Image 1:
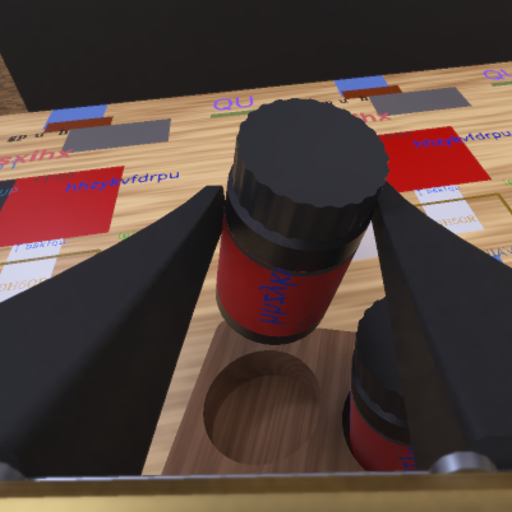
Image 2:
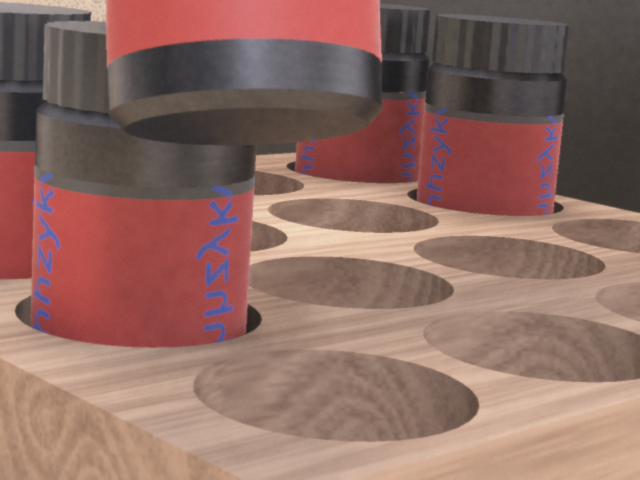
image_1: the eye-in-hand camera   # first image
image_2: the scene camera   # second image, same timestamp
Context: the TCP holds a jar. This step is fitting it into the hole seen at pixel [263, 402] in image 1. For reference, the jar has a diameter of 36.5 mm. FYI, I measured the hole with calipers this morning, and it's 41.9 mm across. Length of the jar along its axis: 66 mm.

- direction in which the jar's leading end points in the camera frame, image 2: [0.03, 1.00, -0.07]
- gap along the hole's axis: 39.0 mm
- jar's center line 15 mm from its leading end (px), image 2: (243, 17)
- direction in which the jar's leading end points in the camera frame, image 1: [-0.22, 0.63, 0.74]
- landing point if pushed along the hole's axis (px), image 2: (230, 405)
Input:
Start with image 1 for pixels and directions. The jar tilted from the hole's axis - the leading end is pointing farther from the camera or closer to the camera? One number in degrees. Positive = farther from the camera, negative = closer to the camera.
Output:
12
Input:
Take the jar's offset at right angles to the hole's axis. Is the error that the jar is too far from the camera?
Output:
Yes
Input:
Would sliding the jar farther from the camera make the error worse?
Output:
Yes
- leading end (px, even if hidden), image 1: (272, 294)
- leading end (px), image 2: (246, 128)
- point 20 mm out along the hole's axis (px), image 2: (346, 258)
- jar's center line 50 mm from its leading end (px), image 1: (301, 195)
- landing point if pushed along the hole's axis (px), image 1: (281, 359)
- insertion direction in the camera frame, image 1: [0.03, 0.76, 0.65]
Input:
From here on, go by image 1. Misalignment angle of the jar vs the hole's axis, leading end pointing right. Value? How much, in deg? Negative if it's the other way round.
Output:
-12
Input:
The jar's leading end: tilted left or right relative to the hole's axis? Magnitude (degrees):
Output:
left, 12°
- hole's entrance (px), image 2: (336, 391)
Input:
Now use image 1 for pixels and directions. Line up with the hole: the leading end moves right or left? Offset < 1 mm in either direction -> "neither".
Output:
left
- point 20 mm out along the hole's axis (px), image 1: (256, 372)
